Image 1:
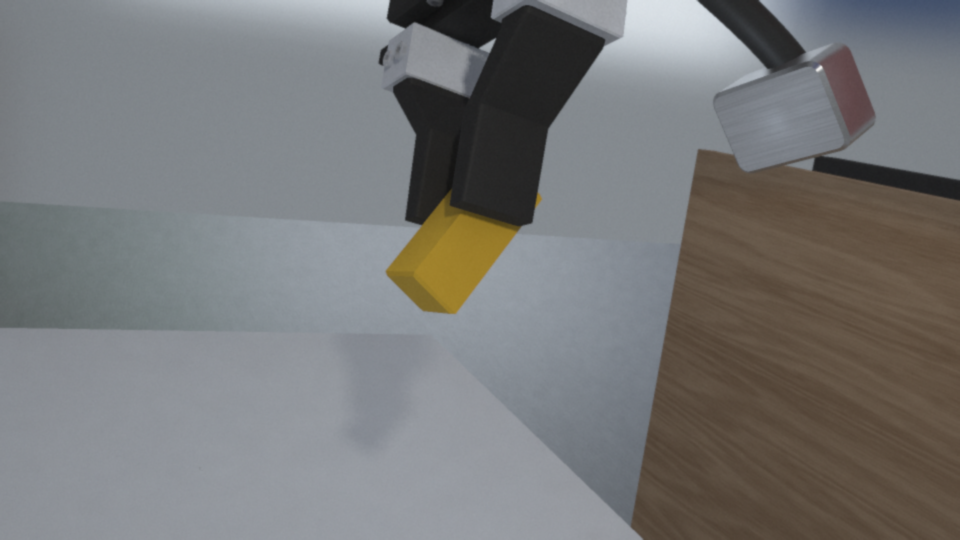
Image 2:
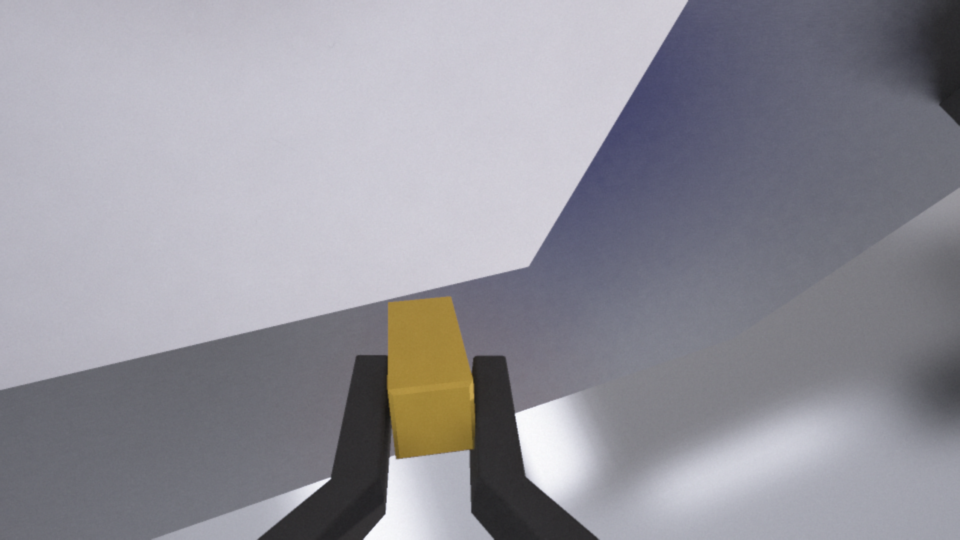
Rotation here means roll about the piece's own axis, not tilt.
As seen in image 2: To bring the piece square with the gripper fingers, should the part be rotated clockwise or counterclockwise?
Clockwise
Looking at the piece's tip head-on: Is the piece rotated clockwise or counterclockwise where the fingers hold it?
Clockwise
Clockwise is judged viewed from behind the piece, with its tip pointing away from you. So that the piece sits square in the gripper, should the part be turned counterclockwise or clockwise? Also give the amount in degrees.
5° clockwise
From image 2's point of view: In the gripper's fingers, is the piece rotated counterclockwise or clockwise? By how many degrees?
5° counterclockwise
